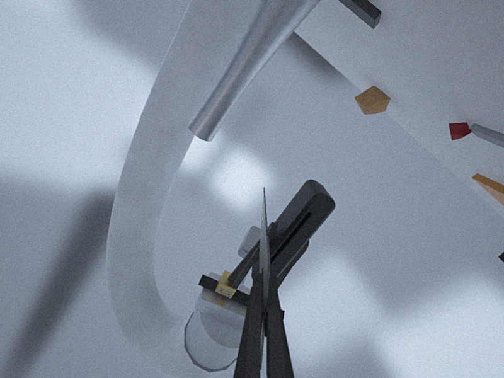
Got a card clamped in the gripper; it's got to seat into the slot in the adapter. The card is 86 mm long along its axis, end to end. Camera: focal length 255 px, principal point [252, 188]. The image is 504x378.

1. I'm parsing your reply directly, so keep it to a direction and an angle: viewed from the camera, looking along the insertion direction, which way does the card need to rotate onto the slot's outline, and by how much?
clockwise 31°

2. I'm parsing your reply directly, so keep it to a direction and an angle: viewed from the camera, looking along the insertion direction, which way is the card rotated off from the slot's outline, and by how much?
counterclockwise 31°

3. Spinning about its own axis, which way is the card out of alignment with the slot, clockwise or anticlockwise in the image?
It's out anticlockwise.

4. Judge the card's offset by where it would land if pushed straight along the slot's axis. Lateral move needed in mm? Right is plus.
17.0 mm

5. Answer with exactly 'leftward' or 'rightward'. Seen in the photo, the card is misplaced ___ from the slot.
leftward

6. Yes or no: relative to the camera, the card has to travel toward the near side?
No

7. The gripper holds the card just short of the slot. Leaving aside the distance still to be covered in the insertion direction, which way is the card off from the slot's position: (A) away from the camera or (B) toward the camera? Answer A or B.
B

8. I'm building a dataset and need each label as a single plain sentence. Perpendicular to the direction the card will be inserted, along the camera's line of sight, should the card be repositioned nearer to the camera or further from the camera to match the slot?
It should be repositioned further from the camera.
